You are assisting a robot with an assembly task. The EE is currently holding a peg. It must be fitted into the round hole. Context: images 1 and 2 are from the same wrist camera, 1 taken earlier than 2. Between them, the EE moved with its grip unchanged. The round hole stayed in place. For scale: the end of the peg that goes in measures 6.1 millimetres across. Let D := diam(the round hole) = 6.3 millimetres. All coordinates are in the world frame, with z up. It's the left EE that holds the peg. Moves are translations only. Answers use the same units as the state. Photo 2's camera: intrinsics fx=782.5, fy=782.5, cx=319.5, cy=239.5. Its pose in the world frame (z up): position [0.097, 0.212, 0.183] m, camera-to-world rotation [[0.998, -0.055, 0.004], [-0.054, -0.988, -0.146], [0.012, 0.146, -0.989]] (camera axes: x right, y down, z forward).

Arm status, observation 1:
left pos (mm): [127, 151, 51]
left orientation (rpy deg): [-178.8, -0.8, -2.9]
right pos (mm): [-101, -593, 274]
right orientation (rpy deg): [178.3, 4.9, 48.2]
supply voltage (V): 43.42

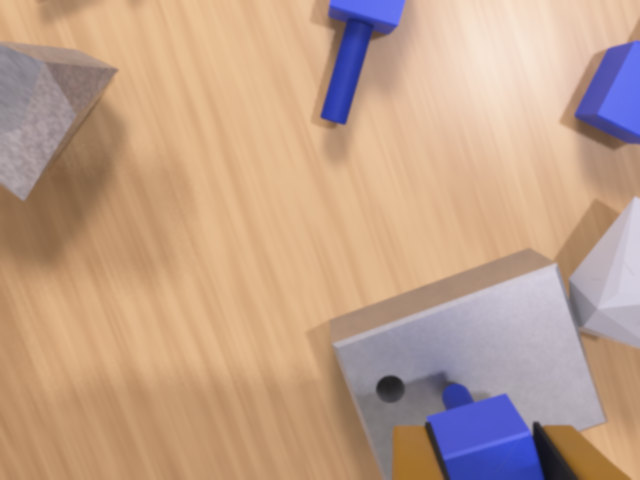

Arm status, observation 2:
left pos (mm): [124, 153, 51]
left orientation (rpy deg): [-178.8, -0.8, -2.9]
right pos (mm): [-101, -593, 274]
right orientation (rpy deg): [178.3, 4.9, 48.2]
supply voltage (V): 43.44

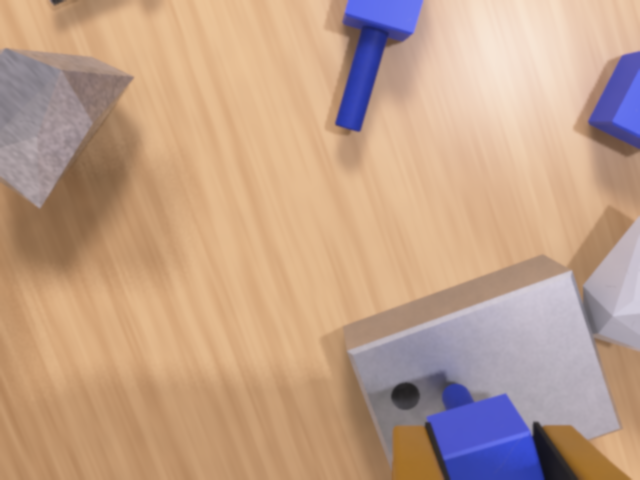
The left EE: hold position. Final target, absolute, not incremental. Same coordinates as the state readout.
[124, 153, 51]
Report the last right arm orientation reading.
[178.3, 4.9, 48.2]
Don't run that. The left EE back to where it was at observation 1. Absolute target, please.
[127, 151, 51]
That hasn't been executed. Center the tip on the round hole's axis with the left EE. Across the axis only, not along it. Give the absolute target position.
[114, 153, 51]
